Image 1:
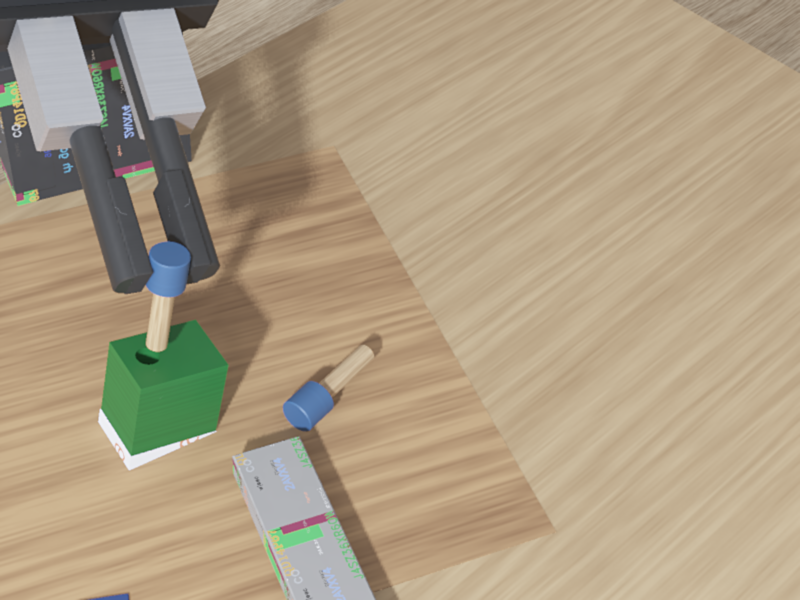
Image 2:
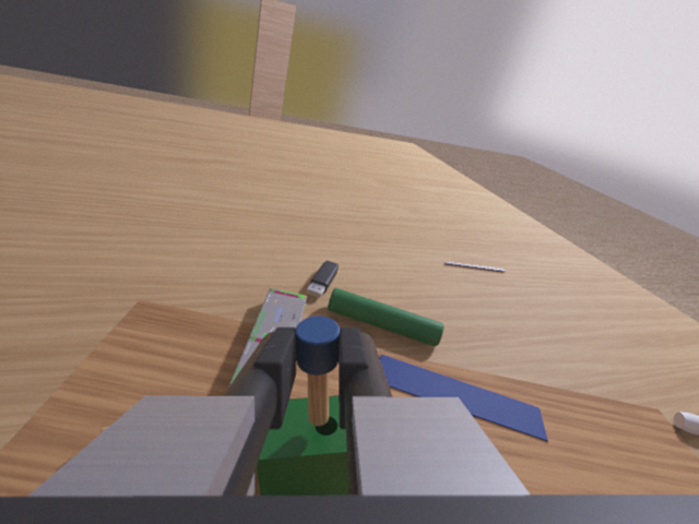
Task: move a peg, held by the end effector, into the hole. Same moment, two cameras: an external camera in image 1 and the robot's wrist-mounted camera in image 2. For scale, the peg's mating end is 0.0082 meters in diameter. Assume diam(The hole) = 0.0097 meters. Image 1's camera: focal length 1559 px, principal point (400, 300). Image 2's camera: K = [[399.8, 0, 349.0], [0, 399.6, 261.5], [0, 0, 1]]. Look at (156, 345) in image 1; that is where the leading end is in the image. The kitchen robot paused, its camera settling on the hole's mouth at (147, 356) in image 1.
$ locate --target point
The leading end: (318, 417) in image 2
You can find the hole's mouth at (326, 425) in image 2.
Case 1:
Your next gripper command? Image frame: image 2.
Move the peg 3 mm right. Then slide it straight in.
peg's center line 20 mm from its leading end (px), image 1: (162, 307)
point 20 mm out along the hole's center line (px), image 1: (153, 318)
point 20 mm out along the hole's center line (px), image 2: (326, 391)
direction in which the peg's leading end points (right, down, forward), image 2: [-0.03, 0.87, 0.50]
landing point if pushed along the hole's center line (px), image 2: (318, 426)
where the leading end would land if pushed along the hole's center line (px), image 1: (155, 354)
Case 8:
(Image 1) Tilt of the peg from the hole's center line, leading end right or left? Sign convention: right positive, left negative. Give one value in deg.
0
